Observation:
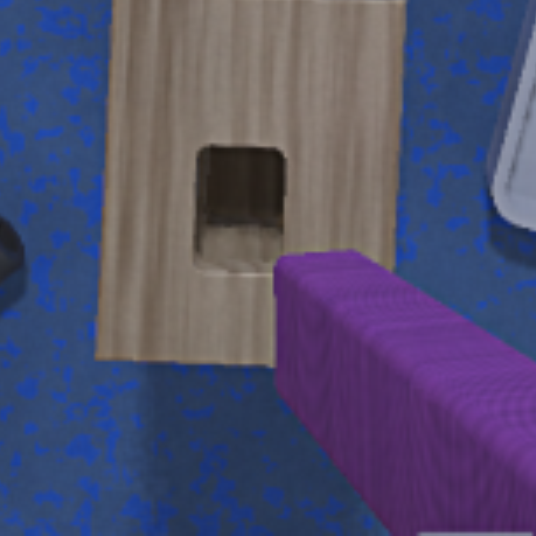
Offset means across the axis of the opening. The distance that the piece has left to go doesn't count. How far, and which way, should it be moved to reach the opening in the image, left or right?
11.1 mm left
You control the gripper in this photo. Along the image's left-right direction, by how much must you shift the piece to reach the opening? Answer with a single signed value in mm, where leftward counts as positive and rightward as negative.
+11.1 mm
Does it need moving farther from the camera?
No.
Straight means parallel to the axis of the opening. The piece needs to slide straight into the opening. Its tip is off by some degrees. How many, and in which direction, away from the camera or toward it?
14 degrees, away from the camera.
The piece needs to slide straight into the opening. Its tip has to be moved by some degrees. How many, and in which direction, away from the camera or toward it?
14 degrees, toward the camera.
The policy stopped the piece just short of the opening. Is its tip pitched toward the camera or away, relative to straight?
Its tip is pitched away from the camera.
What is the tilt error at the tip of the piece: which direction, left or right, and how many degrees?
Left, 13°
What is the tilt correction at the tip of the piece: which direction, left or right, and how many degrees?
Right, 13°
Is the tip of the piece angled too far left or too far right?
Too far left
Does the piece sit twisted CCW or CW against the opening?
It sits twisted 3° CCW.
